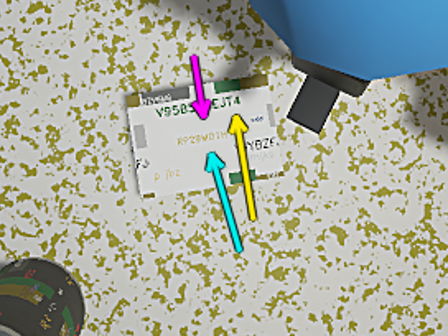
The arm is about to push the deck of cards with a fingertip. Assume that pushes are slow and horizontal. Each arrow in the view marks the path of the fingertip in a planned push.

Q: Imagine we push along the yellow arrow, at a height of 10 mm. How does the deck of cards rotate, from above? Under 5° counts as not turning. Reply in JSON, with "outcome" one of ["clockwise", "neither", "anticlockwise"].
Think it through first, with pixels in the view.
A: The push goes from (253, 218) to (236, 117).
In the view, it goes mostly up.
The center of mass is at (203, 135).
The push's line passes right of the center of mass.
Pushing up, right of the center of mass, turns it counterclockwise.
Answer: {"outcome": "anticlockwise"}
